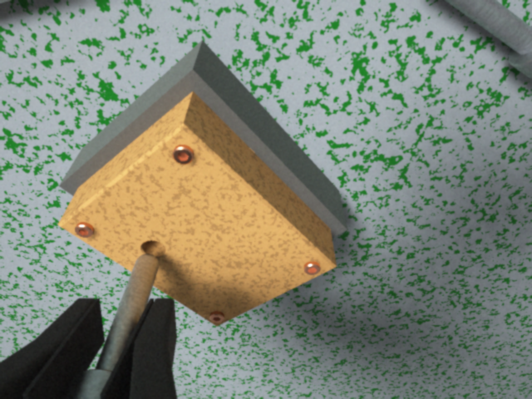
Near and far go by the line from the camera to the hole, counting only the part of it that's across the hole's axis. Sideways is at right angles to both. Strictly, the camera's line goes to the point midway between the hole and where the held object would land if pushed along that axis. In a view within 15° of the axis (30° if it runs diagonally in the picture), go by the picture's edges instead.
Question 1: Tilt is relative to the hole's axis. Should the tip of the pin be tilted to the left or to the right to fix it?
The tip should be tilted to the left.
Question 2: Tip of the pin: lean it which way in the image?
Left
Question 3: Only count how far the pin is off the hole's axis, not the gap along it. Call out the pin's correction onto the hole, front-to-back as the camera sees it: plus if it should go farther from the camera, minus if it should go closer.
-1 mm
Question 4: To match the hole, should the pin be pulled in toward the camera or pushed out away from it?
Pulled in
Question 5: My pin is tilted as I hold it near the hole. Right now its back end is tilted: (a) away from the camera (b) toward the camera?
b
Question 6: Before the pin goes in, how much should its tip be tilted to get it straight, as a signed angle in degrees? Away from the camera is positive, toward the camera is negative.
-2°
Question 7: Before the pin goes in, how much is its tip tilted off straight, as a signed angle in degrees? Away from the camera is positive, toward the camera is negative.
+2°
